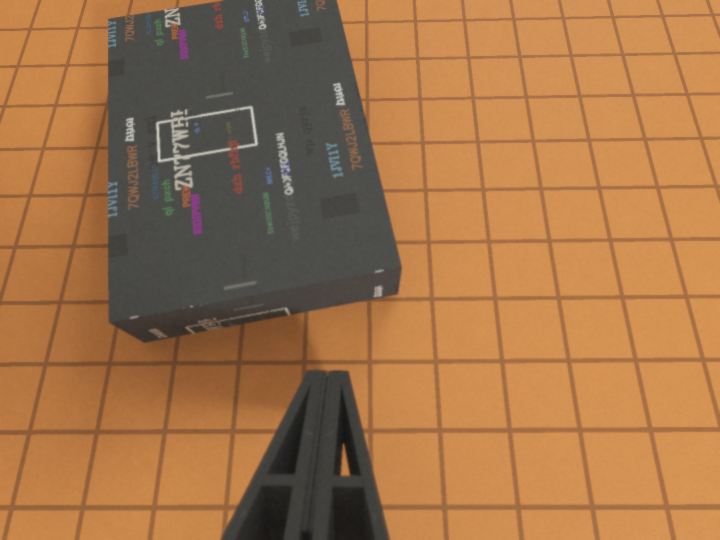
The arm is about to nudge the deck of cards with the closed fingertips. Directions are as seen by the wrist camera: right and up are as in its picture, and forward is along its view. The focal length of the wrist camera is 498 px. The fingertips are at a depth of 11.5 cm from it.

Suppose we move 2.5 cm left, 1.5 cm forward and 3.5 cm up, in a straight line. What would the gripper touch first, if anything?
The deck of cards

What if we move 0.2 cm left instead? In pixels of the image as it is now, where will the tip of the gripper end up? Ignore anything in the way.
(319, 399)
